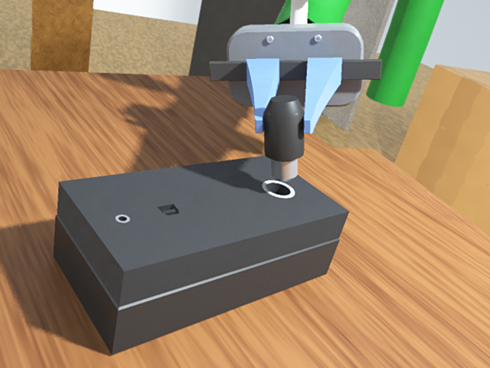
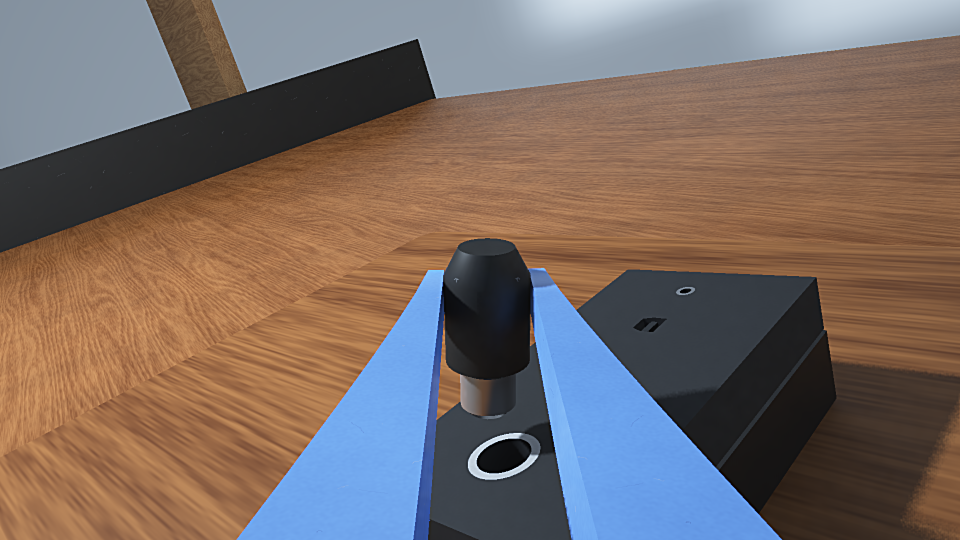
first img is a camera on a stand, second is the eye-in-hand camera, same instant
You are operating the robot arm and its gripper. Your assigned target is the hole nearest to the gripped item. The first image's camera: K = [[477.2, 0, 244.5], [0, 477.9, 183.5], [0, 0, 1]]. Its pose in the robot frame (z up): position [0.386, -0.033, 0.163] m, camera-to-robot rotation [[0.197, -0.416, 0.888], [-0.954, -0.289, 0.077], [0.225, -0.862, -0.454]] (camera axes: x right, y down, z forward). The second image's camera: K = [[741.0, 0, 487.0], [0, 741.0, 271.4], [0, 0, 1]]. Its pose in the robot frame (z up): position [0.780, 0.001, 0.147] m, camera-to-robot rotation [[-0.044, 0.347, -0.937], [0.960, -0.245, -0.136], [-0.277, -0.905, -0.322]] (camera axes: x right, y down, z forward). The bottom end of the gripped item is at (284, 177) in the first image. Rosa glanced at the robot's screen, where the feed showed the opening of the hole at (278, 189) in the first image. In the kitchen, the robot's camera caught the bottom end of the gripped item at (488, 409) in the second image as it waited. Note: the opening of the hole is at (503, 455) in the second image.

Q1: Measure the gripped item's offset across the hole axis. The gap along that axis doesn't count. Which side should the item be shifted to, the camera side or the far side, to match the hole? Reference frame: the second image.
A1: The camera side, 6 mm.
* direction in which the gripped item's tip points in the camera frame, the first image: [0.04, 0.90, 0.43]
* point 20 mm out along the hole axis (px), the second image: (481, 386)
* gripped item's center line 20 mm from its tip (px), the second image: (487, 336)
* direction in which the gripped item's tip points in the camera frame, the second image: [0.01, 0.94, 0.34]
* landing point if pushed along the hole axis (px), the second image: (499, 443)
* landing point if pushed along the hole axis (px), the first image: (279, 194)

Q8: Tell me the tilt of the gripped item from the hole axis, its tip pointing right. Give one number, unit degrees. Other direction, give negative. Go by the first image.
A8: 15

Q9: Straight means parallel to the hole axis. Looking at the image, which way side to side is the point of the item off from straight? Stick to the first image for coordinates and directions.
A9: Right
